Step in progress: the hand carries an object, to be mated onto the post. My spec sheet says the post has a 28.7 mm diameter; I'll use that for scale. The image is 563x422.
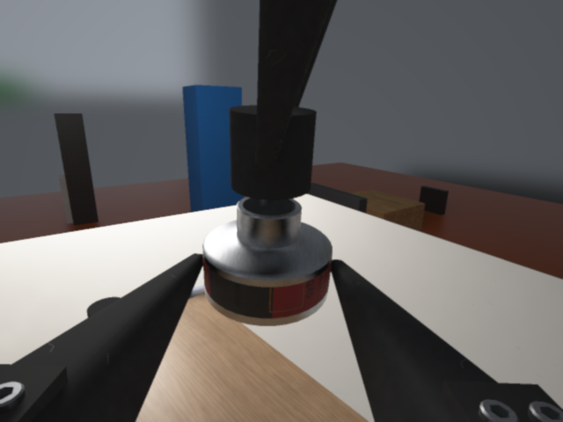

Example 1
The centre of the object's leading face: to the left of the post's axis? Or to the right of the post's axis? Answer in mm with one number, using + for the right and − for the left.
0
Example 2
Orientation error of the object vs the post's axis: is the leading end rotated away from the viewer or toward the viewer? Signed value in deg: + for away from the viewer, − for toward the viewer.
0
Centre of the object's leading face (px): x=270, y=186
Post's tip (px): x=269, y=204
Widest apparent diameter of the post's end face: 63 px
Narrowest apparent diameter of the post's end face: 23 px
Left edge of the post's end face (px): x=238, y=203
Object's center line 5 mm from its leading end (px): x=271, y=174
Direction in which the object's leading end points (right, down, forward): [-0.04, 0.92, 0.39]
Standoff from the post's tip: 9 mm
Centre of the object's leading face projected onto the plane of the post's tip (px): x=270, y=204
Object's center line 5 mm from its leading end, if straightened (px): x=271, y=174
